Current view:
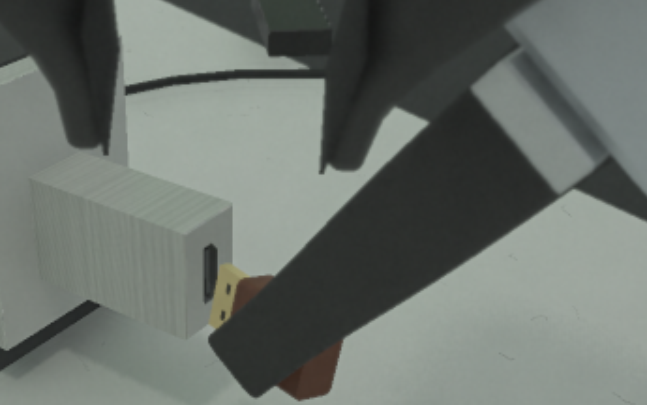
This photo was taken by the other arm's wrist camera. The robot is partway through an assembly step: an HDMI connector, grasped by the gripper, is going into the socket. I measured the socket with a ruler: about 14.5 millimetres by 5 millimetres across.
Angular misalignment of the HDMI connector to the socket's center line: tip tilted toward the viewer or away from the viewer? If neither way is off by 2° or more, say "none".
away
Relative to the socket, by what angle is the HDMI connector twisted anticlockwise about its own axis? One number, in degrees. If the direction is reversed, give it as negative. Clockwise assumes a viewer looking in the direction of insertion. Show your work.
Across its tip, its midline runs from (216, 322) to (227, 262)
Matched to the socket, that would run from (222, 320) to (221, 264)
So it's rolled about 14° clockwise
Answer: -14
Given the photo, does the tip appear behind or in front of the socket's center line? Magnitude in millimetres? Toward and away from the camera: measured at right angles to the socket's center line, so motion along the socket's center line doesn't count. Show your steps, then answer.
Tip at (221, 292), socket at (210, 272)
Gap along the axis ≈ 8.7 mm
Pushed straight in, it lands at (190, 280)
Its miss has a component of 16.2 px toward the viewer
Scale that way ≈ 2.41 px/mm
Offset = 16.2 / 2.41 = 6.7 mm
Answer: 6.7 mm in front
